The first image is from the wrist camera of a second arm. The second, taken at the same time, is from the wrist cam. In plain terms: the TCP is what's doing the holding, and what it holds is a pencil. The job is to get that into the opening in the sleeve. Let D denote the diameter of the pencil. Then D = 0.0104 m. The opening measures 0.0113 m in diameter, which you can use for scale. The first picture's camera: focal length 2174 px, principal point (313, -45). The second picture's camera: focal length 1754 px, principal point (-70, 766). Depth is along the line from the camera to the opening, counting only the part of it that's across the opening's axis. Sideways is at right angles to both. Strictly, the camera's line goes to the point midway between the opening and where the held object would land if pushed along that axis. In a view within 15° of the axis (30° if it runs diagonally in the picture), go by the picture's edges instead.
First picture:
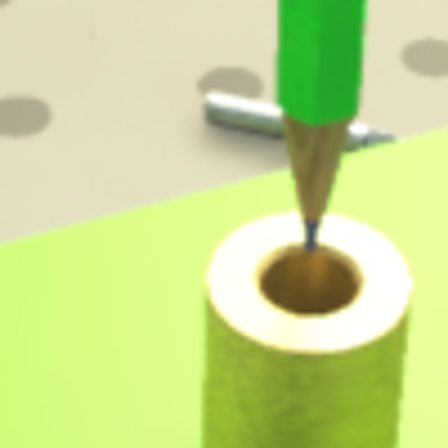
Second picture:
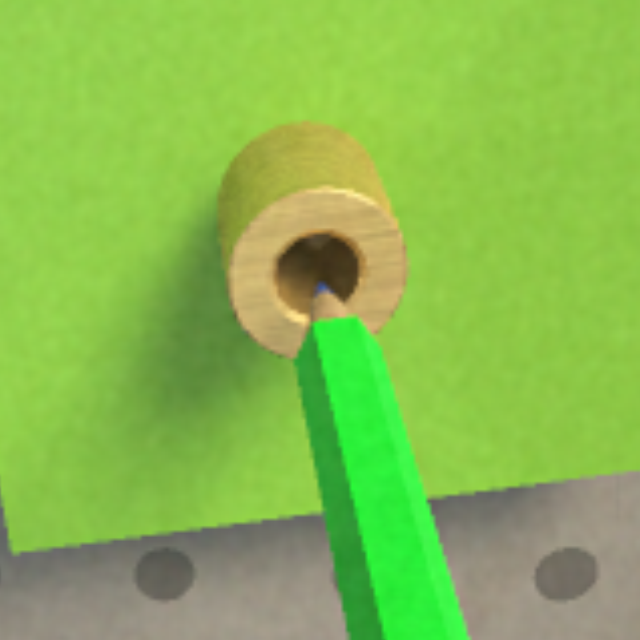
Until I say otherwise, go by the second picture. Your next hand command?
It's lined up and straight, so slide it straight in.
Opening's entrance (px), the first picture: (309, 278)
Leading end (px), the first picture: (310, 249)
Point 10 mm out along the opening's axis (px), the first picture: (313, 211)
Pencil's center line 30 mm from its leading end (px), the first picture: (321, 34)
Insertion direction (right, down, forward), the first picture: [-0.05, 0.83, 0.56]
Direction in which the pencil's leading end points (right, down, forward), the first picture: [-0.04, 0.83, 0.56]
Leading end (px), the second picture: (320, 287)
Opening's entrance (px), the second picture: (317, 277)
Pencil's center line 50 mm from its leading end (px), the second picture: (362, 458)
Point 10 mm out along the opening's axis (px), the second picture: (324, 306)
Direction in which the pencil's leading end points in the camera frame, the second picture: [0.09, -0.59, 0.80]
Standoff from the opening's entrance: 4 mm
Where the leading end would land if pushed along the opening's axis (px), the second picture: (317, 276)
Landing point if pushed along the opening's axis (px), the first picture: (308, 277)

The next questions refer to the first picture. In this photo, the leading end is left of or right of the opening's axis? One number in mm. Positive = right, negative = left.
0
